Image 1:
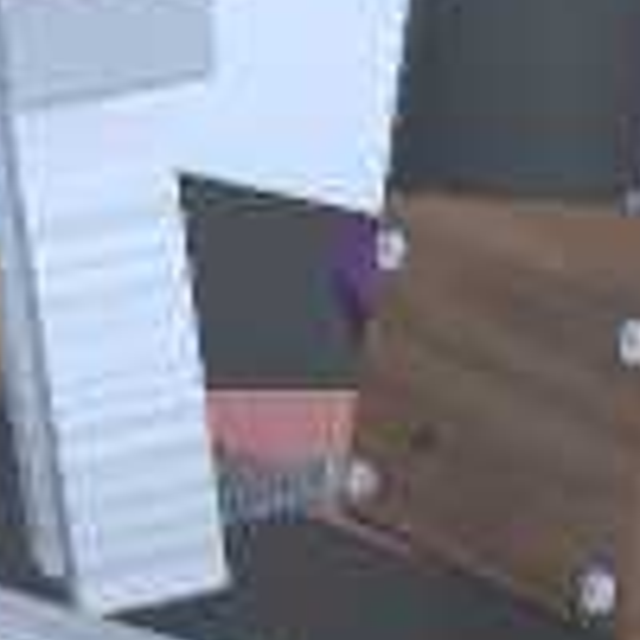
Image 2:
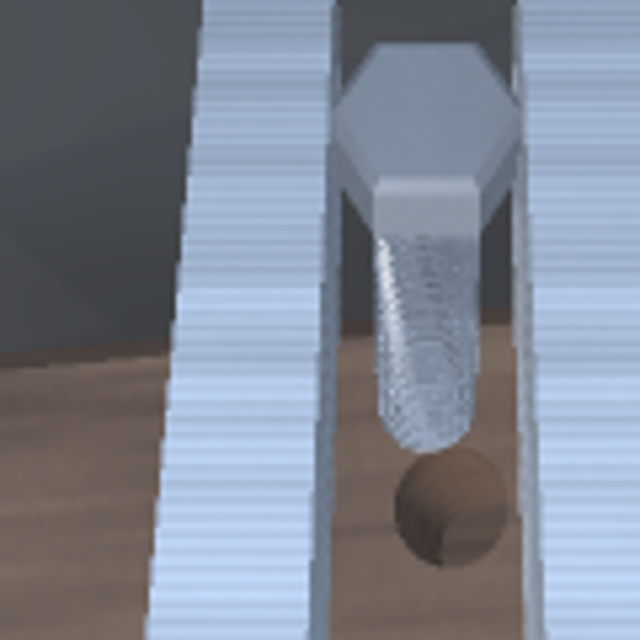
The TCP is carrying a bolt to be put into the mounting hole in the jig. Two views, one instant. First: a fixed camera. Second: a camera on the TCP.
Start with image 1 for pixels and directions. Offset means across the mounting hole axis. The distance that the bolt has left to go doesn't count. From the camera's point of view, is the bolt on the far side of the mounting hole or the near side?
The far side

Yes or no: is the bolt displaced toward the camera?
No

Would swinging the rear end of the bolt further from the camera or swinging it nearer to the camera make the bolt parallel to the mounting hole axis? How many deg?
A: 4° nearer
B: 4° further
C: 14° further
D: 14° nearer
D

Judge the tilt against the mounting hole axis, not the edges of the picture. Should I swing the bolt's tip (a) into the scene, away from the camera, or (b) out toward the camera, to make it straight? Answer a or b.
a

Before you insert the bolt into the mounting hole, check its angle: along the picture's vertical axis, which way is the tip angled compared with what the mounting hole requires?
Up

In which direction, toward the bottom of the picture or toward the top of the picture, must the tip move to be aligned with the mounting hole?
up

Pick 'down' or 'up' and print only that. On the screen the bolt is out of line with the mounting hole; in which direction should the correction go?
up
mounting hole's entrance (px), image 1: (423, 457)
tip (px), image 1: (328, 480)
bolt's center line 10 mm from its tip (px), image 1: (239, 499)
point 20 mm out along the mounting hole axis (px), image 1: (263, 455)
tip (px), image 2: (426, 408)
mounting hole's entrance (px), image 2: (451, 506)
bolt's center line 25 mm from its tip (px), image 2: (426, 123)
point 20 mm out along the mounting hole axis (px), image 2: (383, 430)
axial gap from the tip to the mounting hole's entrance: 11.2 mm
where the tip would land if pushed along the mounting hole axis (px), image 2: (460, 452)
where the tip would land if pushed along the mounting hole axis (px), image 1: (416, 481)

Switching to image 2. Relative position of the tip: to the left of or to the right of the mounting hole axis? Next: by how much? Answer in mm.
right, 0.6 mm
